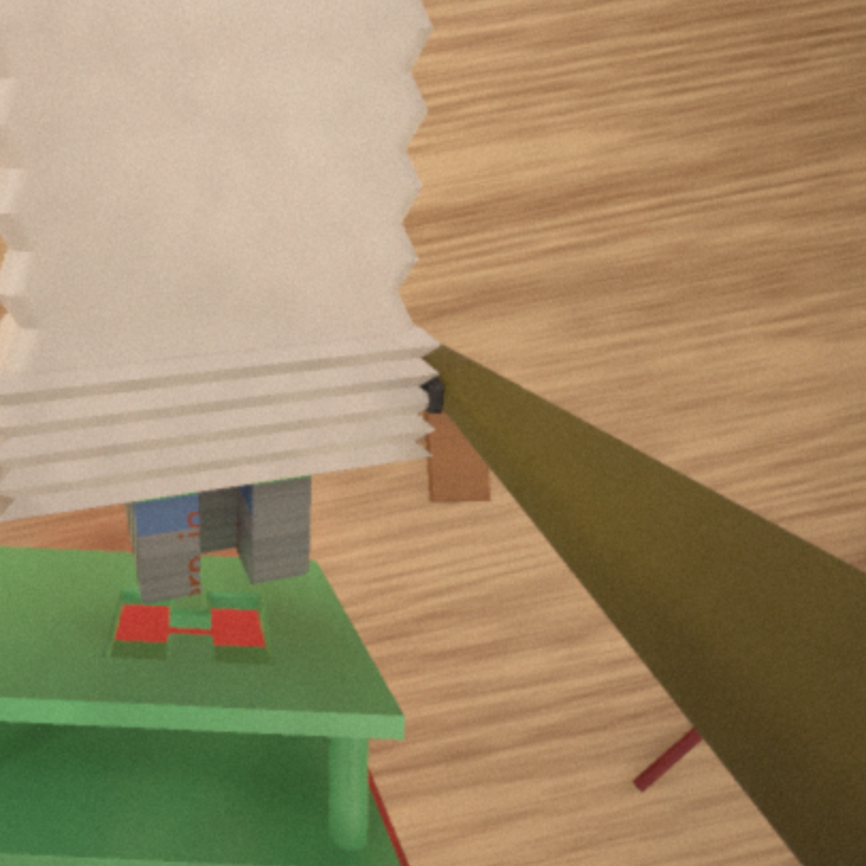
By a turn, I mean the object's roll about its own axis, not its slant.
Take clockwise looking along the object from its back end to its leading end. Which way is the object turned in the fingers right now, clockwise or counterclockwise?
Counterclockwise
